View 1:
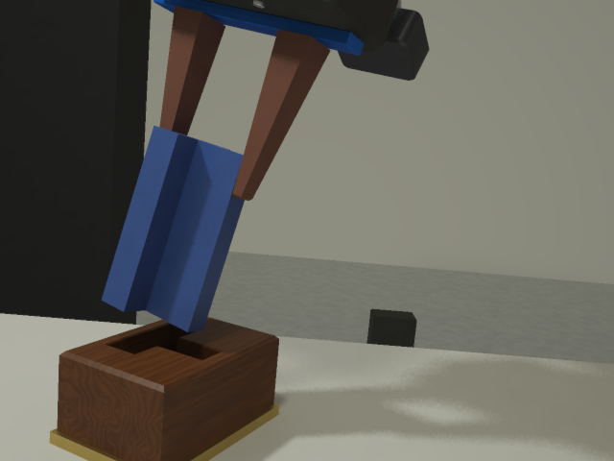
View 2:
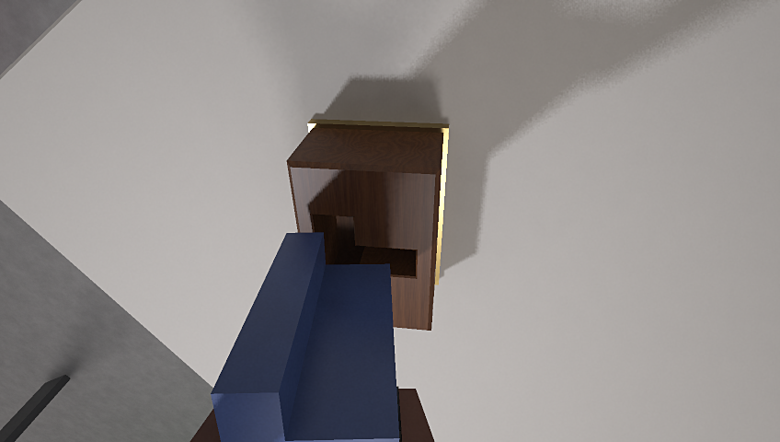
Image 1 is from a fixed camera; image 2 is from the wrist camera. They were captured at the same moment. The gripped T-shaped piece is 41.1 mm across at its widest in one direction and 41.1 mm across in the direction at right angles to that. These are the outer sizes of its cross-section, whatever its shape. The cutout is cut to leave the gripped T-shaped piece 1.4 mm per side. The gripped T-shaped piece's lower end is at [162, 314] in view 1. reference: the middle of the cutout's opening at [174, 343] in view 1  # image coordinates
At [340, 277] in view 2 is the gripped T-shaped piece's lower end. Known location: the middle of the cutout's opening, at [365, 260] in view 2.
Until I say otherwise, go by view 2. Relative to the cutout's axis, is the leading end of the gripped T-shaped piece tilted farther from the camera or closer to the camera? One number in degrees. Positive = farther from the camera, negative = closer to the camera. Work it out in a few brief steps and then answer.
Leading end at [340, 277]
50 mm back along its center line: [327, 359]
If it were straight, that would be at [304, 378]
The difference has a component of 20.9 px closer to the camera
At about 1.96 px/mm, that's 20.9 / 1.96 = 10.7 mm
Its rear end leans asin(10.7 / 50) = 12° that way, so its leading end points farther from the camera
Answer: 12
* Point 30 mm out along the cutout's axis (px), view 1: [178, 282]
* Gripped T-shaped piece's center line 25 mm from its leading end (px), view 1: [178, 265]
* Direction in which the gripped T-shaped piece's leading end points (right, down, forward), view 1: [-0.31, 0.95, 0.10]
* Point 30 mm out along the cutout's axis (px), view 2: [351, 309]
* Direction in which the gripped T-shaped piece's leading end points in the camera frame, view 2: [-0.03, -0.39, 0.92]
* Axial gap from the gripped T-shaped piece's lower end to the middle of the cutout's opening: 12.3 mm
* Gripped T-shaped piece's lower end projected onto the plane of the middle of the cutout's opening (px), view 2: [347, 259]
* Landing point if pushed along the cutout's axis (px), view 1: [161, 339]
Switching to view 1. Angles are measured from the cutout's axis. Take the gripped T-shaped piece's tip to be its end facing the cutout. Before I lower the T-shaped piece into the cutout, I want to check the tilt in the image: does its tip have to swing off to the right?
Yes
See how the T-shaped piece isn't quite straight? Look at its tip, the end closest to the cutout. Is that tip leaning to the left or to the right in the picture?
Left
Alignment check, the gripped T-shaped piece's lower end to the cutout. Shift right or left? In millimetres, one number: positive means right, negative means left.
6.3
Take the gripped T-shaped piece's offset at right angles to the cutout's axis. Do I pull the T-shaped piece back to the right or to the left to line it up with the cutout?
right
